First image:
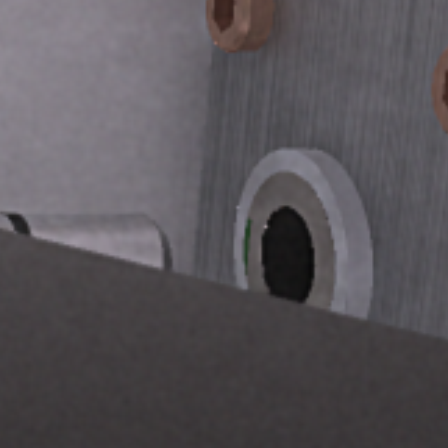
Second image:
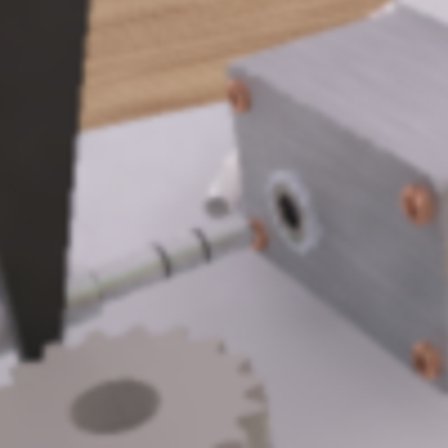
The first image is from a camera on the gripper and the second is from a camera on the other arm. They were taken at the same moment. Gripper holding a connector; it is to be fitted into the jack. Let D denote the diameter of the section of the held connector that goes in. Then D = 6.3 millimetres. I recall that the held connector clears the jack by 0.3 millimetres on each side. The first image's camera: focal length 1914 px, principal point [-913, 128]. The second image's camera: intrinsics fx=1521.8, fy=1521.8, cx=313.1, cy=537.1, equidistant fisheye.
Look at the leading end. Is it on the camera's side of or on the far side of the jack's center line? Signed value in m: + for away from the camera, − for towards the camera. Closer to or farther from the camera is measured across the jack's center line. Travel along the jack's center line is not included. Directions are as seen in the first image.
0.0000
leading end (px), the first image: [156, 259]
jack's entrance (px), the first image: [287, 258]
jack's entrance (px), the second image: [289, 212]
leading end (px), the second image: [247, 228]
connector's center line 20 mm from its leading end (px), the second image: [143, 268]
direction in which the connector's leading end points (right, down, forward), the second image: [0.85, -0.40, 0.35]
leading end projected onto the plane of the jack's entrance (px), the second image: [289, 212]
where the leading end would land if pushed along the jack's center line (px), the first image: [287, 258]
